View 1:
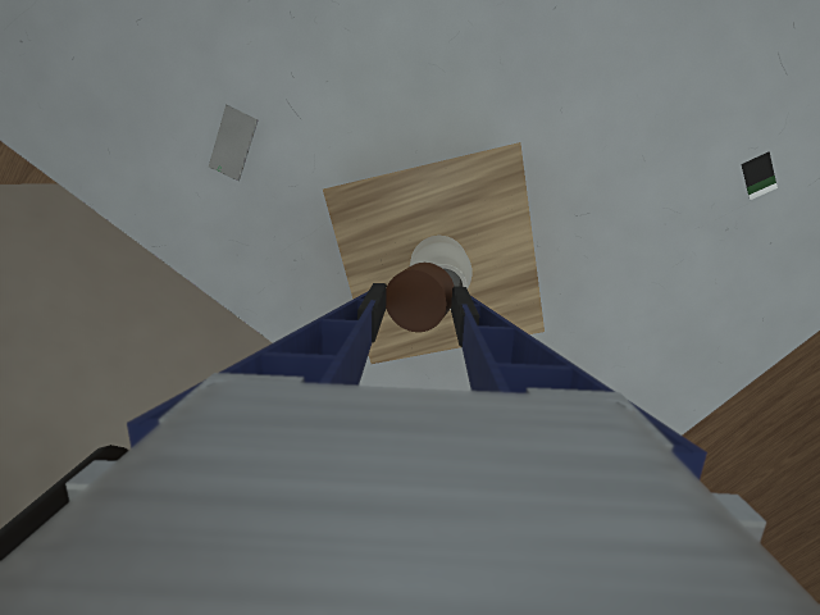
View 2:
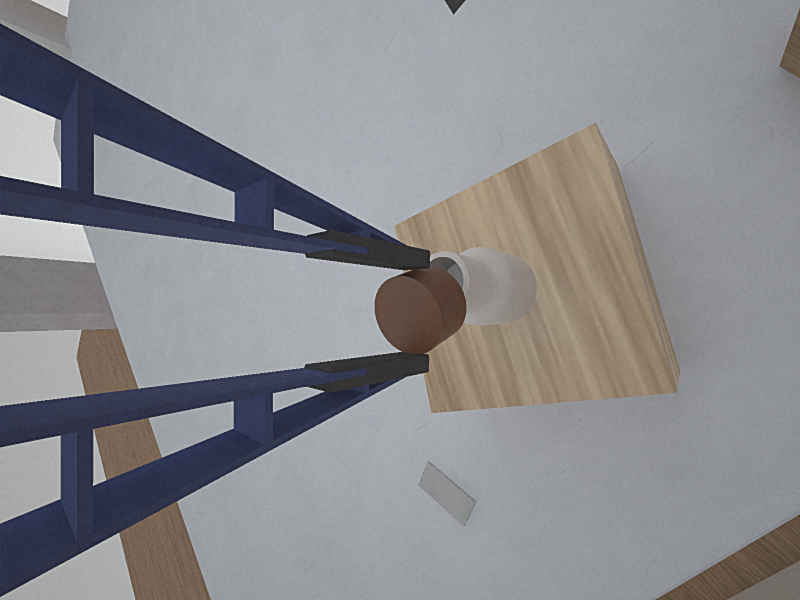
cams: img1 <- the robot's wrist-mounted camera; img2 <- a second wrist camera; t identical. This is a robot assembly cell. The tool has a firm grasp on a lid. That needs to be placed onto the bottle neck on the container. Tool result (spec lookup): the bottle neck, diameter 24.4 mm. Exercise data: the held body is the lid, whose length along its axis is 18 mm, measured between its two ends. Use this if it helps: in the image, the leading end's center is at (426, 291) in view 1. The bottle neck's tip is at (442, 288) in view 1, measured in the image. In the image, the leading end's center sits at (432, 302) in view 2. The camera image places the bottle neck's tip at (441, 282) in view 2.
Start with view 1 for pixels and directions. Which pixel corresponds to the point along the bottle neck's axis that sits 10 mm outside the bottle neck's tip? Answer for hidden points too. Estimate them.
(443, 293)
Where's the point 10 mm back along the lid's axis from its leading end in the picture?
(419, 297)
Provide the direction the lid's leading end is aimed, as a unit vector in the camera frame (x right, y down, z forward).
[0.33, -0.29, 0.90]
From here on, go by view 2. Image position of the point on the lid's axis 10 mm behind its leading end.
(418, 310)
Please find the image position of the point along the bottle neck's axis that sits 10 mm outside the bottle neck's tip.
(426, 280)
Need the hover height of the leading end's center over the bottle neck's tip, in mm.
6.1
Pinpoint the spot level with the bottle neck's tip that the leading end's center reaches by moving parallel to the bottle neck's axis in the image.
(441, 302)
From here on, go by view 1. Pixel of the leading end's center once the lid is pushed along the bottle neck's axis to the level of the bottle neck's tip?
(426, 288)
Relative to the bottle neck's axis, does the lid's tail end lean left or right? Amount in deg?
17° left
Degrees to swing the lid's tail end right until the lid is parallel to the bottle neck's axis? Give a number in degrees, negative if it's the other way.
17
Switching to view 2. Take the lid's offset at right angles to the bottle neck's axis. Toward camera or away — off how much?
1.0 mm toward the camera.
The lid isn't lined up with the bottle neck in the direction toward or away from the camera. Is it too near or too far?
Too near
